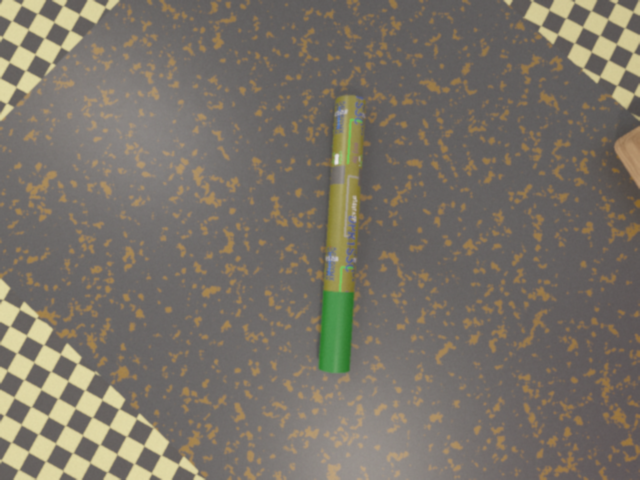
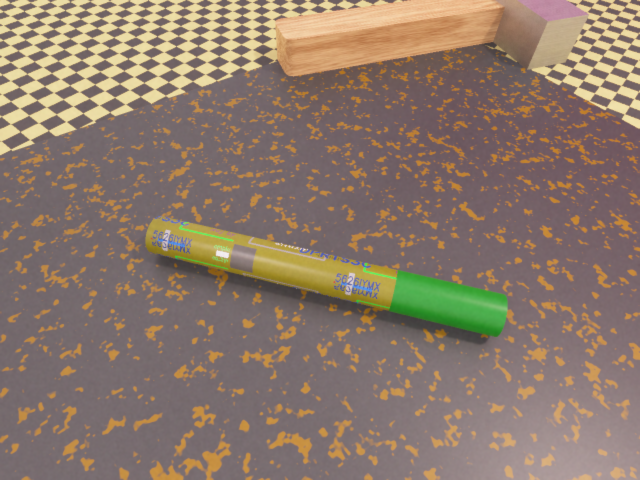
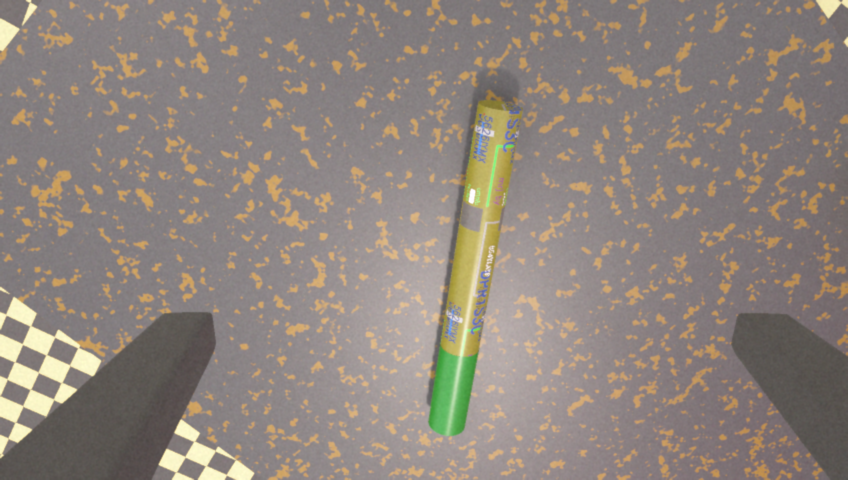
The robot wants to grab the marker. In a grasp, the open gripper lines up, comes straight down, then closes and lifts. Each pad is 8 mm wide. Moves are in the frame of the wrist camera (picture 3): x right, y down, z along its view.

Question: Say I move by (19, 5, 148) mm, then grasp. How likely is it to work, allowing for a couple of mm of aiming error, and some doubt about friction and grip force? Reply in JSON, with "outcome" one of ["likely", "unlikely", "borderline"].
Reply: {"outcome": "borderline"}
